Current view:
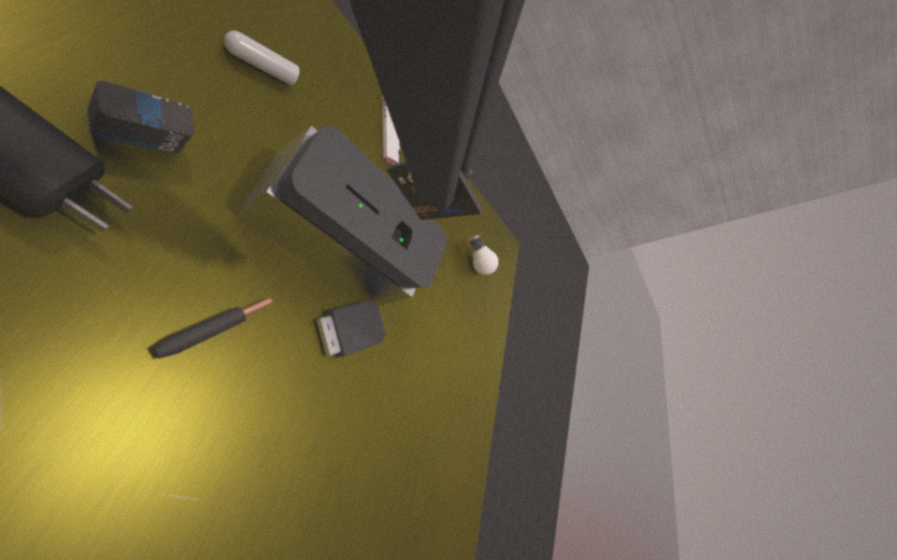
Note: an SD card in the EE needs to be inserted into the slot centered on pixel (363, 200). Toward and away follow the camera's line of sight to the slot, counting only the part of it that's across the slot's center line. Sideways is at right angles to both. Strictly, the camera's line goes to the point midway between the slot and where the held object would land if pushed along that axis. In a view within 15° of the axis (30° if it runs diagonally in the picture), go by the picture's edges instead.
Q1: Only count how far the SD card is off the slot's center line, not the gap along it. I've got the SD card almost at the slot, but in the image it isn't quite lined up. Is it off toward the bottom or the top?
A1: bottom
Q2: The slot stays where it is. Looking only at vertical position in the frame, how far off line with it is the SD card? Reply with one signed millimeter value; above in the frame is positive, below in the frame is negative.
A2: -4 mm
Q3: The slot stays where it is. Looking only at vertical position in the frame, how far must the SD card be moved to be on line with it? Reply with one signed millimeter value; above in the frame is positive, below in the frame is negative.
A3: +4 mm
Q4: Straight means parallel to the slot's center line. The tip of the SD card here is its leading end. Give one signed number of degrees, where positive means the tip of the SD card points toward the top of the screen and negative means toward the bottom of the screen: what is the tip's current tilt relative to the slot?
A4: 6
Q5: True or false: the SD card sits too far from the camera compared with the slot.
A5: False
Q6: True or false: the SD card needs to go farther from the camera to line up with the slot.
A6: True
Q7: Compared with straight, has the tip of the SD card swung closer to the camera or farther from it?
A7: farther
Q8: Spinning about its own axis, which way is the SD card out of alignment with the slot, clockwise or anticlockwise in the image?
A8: It's out clockwise.
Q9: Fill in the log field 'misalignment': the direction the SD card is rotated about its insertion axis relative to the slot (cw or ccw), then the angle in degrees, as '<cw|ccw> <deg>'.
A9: cw 12
